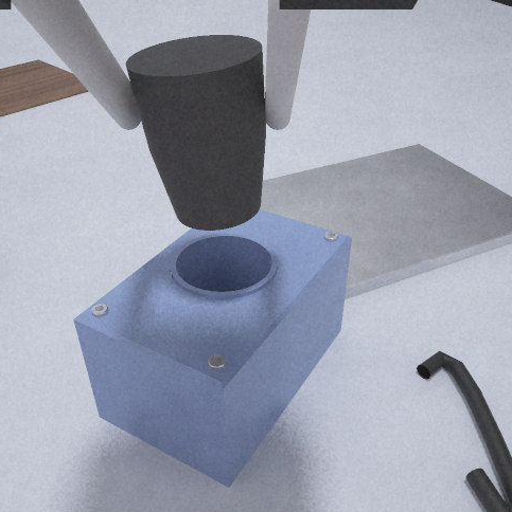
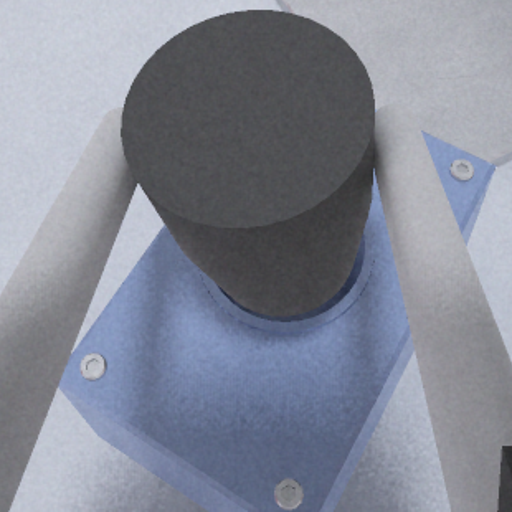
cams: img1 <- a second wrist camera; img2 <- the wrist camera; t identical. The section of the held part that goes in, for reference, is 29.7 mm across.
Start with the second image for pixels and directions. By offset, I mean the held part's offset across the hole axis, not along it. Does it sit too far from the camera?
No.
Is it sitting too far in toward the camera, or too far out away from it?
Too far in toward the camera
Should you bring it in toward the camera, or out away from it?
Out away from it
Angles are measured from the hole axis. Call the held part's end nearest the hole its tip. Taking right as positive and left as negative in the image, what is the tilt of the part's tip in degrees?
5°
